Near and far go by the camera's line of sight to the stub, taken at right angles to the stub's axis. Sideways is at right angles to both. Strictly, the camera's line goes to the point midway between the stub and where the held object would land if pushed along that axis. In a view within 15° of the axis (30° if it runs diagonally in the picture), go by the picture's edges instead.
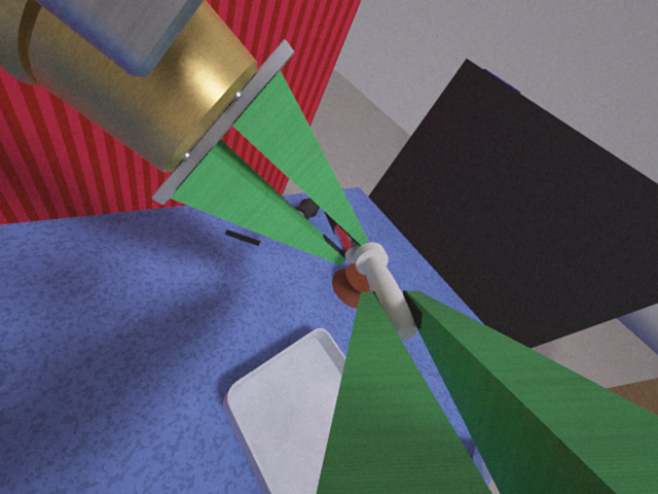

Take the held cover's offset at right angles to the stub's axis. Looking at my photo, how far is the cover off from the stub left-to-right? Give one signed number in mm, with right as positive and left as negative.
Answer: +8.4 mm
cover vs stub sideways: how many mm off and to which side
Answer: 8.4 mm, right
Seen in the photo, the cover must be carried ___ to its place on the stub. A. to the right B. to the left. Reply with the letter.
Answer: B
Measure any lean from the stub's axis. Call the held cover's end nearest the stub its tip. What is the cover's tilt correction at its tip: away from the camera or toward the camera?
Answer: The tip needs 7° away from the camera.
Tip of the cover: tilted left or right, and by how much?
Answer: Right by 4°
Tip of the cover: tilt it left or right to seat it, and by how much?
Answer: Left by 4°
